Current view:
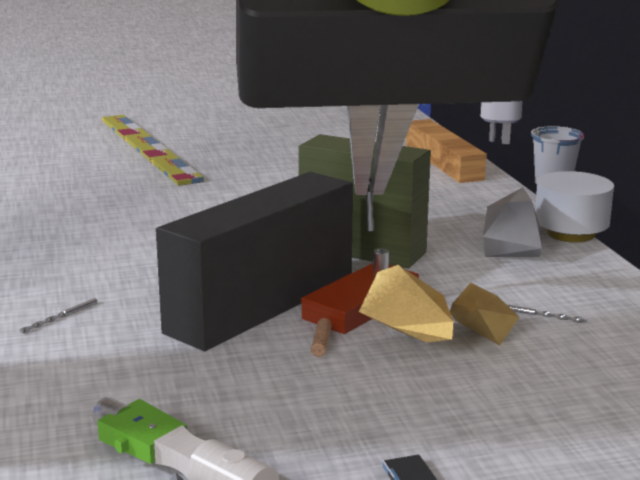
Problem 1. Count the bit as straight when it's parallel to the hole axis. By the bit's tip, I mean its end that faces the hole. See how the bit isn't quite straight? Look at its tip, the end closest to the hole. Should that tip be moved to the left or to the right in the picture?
Left
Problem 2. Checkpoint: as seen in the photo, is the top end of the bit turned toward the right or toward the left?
left
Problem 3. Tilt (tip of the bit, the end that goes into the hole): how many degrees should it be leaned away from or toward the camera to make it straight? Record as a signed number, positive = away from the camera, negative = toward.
5°
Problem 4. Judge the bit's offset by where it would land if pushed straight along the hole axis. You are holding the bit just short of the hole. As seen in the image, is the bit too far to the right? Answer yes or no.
No
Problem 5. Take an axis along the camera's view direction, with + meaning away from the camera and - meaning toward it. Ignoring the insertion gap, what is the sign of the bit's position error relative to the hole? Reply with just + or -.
-
